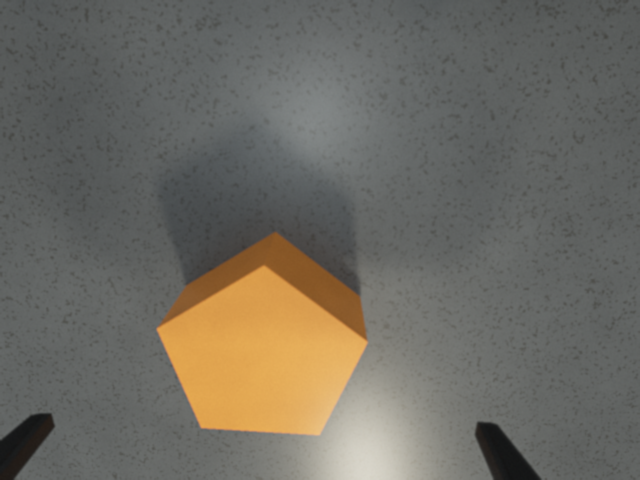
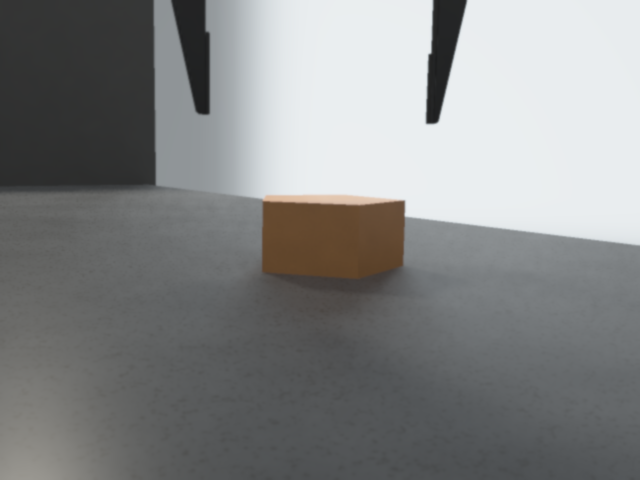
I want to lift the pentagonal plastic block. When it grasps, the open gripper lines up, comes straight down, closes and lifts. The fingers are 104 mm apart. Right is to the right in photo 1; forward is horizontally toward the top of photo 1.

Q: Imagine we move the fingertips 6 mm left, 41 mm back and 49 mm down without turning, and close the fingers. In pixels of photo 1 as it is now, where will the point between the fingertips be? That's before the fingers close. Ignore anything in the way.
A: (271, 410)

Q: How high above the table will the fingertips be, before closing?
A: 17 mm

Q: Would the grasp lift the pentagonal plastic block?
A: No.

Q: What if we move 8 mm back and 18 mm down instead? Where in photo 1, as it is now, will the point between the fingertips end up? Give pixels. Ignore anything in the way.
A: (273, 398)

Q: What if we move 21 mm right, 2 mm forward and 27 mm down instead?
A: (344, 349)

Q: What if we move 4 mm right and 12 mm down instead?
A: (285, 390)

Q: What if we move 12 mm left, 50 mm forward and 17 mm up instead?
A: (165, 264)

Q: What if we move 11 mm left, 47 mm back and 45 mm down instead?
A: (256, 431)
